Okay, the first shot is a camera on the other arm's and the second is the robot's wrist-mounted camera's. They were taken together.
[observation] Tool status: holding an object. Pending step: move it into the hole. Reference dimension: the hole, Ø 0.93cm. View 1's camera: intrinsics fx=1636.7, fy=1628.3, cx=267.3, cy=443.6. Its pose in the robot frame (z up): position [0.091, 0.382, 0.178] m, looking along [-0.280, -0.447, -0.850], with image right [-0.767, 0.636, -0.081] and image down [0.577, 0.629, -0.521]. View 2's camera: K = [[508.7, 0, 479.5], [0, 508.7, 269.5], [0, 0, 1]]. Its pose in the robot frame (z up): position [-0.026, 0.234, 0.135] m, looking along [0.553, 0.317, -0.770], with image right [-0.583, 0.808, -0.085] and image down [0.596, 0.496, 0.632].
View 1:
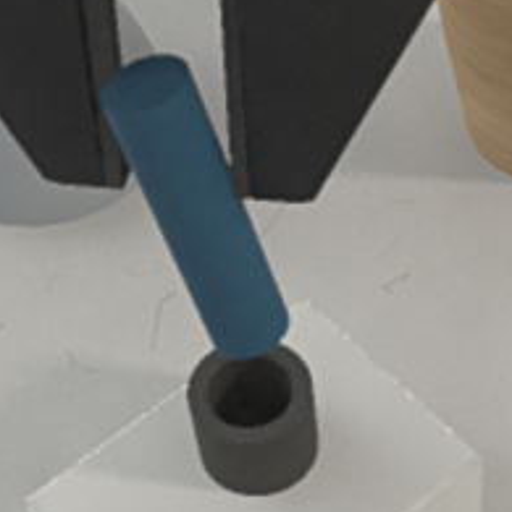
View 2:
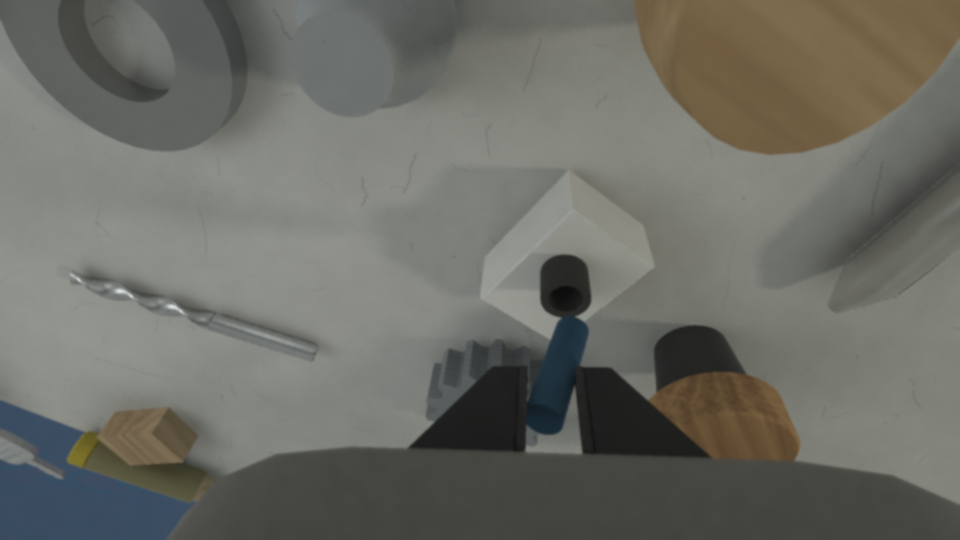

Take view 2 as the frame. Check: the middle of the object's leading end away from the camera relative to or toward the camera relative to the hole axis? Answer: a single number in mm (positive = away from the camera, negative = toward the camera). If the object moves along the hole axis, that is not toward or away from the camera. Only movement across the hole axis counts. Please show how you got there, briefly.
View 2: tip at (572, 330), hole at (565, 299)
View 1: tip at (250, 328), hole at (249, 389)
Let g be the gap along the axis, d the offset away from view 2's camera, and s the offset to the right in view 2
s ≈ 1.1 mm
In view 2 it looks 7.6 mm out along the axis: 0.68 g + 0.74 d = 7.6
In view 1 it looks 6.1 mm out along the axis: 0.56 g - 0.81 d - 0.19 s = 6.1
Solving: g = 11.2 mm, d = 0.0 mm
So: 0.0
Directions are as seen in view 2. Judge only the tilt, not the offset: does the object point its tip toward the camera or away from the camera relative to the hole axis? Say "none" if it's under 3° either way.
Away
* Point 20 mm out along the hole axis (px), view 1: (231, 275)
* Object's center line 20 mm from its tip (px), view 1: (185, 177)
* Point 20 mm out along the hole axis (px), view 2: (569, 357)
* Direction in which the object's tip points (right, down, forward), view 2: [0.34, -0.49, 0.80]
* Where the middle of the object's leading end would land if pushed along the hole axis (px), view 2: (570, 299)
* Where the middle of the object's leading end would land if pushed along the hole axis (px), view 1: (260, 390)
